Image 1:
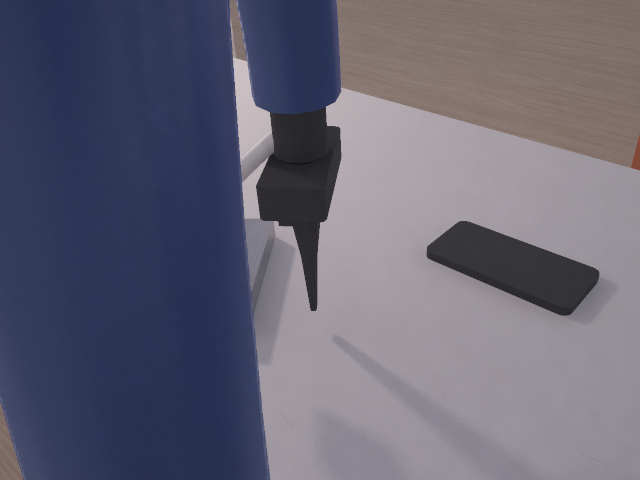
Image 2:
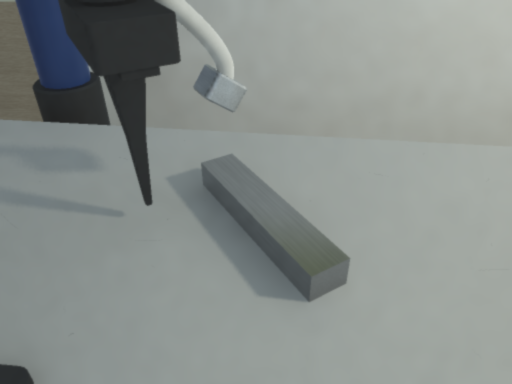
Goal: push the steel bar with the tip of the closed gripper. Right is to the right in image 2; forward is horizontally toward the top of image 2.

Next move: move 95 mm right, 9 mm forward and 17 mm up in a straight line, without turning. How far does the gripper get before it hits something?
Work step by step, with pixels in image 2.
Path of the gripper's tip: (148, 203) to (261, 179)
Height above the table: 17 mm to 34 mm
Nothing is in the way.
Answer: All the way
